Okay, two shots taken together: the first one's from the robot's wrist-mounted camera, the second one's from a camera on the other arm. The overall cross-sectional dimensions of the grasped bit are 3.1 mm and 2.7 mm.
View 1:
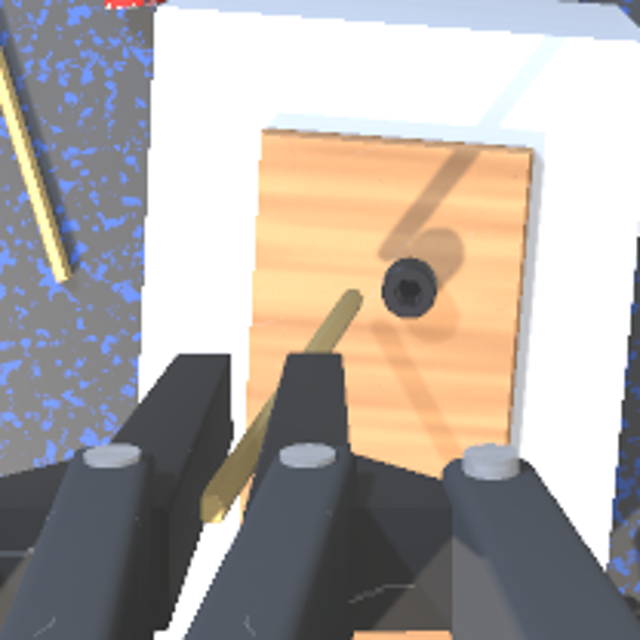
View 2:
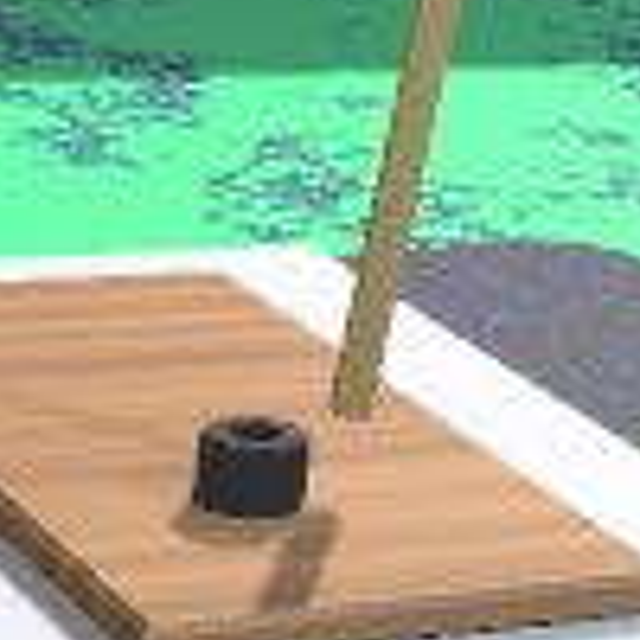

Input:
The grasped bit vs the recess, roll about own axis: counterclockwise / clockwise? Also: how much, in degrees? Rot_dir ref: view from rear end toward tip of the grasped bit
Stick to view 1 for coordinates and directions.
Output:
Can't tell exactly from this view: somewhere between 11° counterclockwise and 44° counterclockwise. A closer look or another angle would help.
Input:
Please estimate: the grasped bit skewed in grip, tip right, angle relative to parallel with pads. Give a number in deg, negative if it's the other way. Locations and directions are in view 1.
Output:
9
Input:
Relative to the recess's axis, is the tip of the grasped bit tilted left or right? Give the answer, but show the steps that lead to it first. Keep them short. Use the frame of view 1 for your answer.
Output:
Tip at [353, 298]
50 mm back along its center line: [266, 427]
If it were straight, that would be at [320, 429]
The difference has a component of 54.3 px left
At about 9.44 px/mm, that's 54.3 / 9.44 = 5.8 mm
Its rear end leans asin(5.8 / 50) = 7° that way, so its tip points right
=> right
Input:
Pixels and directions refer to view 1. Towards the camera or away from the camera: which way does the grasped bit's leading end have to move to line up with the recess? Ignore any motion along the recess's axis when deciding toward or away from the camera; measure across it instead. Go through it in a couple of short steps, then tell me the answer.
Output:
View 1: tip at [353, 298], recess at [408, 293]
View 2: tip at [348, 414], recess at [256, 431]
Let g be the gap along the axis, d the offset away from view 1's camera, and s the offset to the right in view 1
s ≈ -7.3 mm
In view 1 it looks 1.7 mm out along the axis: 0.27 g + 0.96 d + 0.06 s = 1.7
In view 2 it looks 1.6 mm out along the axis: 0.95 g + 0.28 d - 0.1 s = 1.6
Solving: g = 0.3 mm, d = 2.1 mm
=> towards
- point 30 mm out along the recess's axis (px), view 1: [400, 362]
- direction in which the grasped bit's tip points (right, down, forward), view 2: [-0.21, 0.98, -0.02]
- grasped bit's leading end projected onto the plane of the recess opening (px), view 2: [348, 418]
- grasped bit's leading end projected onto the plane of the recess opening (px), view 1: [353, 297]
